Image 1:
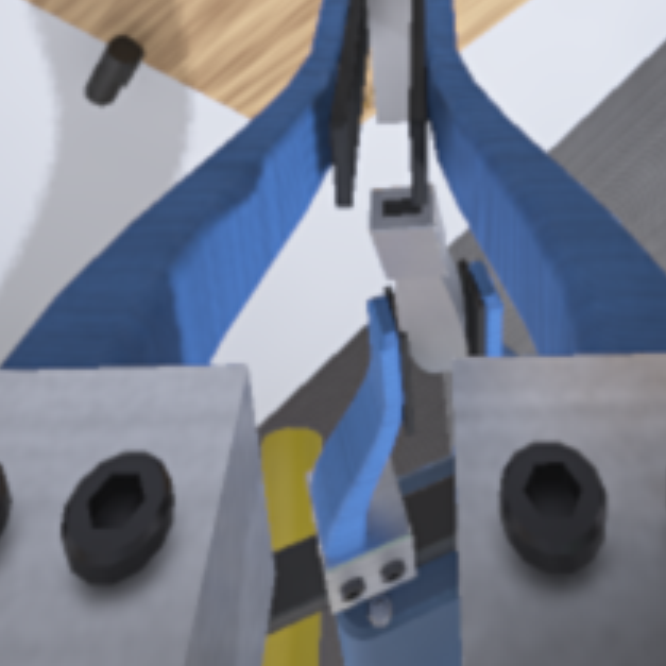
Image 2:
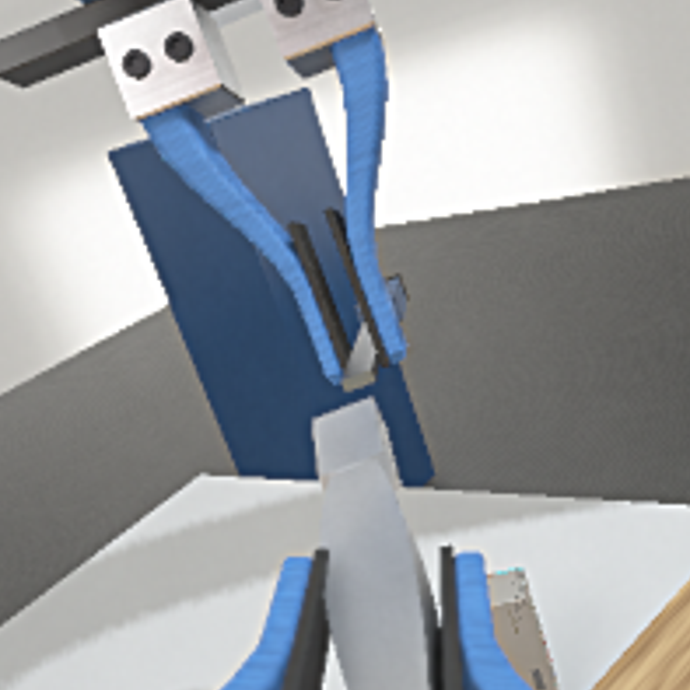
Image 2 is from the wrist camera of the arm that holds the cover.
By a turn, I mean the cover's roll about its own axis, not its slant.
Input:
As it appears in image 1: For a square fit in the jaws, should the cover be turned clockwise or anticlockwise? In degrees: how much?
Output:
18 degrees anticlockwise

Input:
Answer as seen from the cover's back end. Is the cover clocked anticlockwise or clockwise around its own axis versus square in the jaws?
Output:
anticlockwise

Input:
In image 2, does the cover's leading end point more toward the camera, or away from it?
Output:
away
